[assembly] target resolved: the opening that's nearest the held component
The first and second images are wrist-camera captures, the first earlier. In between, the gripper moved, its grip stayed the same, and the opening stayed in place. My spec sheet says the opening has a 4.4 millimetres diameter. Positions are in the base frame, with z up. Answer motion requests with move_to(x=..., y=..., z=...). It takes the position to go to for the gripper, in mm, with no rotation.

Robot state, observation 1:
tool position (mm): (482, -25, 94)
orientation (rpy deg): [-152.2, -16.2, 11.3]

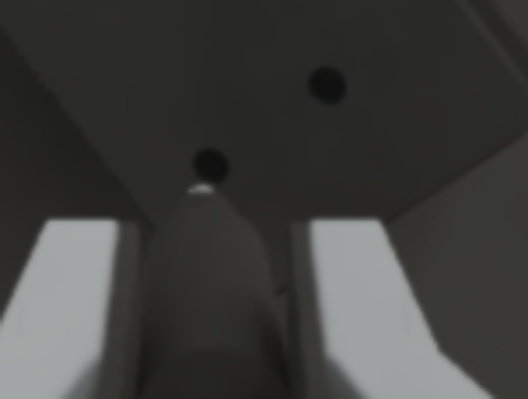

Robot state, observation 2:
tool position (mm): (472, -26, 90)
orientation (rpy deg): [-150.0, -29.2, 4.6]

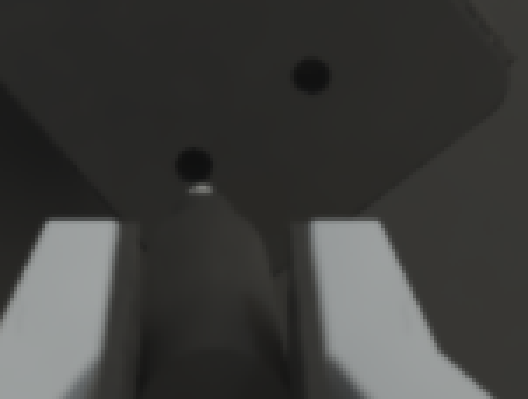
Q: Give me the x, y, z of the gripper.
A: (472, -26, 90)
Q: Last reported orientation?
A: [-150.0, -29.2, 4.6]
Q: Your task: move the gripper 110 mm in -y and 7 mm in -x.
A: move_to(x=465, y=-136, z=90)
